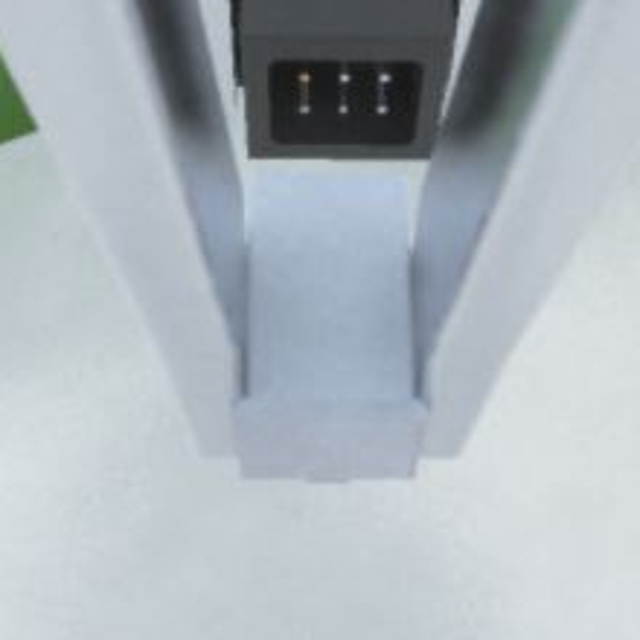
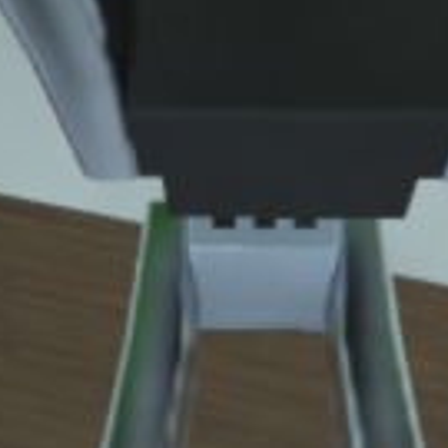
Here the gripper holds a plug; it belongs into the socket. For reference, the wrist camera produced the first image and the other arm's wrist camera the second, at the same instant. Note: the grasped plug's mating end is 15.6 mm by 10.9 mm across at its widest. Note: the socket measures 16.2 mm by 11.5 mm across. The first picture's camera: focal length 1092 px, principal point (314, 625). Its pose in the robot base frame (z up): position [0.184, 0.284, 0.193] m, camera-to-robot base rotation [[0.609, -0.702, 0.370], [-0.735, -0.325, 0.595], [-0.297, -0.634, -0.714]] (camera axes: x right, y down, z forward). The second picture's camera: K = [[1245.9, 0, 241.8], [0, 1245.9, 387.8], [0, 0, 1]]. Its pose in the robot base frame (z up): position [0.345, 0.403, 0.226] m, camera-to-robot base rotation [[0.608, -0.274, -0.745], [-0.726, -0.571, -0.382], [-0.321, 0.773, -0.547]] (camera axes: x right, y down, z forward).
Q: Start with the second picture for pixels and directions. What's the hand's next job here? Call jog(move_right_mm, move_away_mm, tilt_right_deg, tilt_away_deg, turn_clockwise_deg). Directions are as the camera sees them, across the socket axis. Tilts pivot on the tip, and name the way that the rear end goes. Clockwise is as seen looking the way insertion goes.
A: jog(1.9, 0.6, 0, 0, 0)
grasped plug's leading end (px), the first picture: (327, 208)
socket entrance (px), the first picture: (344, 104)
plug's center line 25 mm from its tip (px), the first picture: (329, 422)
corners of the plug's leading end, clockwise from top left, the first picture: (248, 168), (409, 170), (399, 245), (253, 244)
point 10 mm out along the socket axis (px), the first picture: (345, 178)
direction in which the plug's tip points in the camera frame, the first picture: [0.00, -0.94, 0.34]
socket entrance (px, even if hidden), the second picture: (286, 134)
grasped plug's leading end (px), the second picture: (264, 199)
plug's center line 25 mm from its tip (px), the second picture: (262, 277)
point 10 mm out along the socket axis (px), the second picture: (283, 178)
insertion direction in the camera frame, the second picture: [-0.01, -0.24, -0.97]
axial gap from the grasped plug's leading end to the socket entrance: 14 mm
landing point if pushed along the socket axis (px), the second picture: (266, 139)
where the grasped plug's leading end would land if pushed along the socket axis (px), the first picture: (326, 100)
